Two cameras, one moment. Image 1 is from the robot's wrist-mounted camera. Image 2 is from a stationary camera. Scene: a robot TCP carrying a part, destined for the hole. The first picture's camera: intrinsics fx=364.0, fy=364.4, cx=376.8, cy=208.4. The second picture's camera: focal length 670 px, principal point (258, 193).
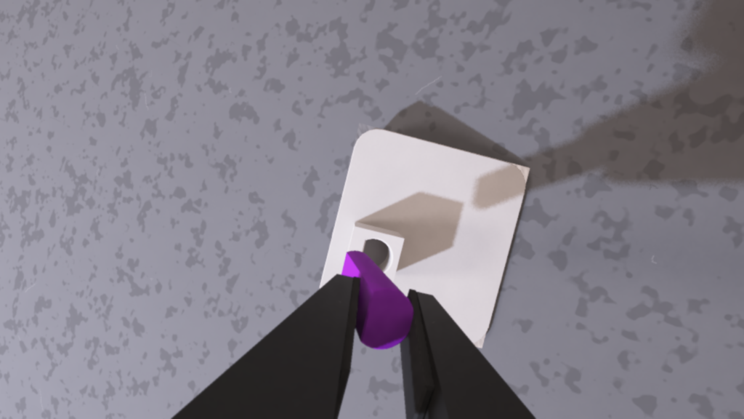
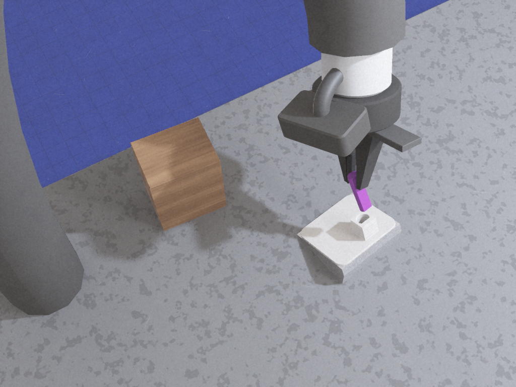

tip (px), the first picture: (353, 270)
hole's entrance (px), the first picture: (373, 257)
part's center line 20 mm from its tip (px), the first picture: (365, 288)
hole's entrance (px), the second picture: (362, 218)
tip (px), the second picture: (365, 207)
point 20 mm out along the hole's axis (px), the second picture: (359, 204)
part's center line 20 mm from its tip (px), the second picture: (359, 192)
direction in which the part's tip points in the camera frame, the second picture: [0.37, 0.76, 0.53]
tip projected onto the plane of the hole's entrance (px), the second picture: (368, 220)
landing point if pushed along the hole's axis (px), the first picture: (354, 259)
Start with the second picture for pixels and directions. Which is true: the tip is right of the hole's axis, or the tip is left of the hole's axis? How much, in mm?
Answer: 5.3 mm right
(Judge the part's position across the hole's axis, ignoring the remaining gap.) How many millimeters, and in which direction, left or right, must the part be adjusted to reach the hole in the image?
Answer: 5.3 mm, left
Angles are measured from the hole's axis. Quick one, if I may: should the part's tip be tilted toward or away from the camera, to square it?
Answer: Away
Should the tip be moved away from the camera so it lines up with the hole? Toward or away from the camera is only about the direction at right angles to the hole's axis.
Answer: yes
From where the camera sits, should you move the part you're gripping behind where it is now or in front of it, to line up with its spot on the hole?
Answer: Behind
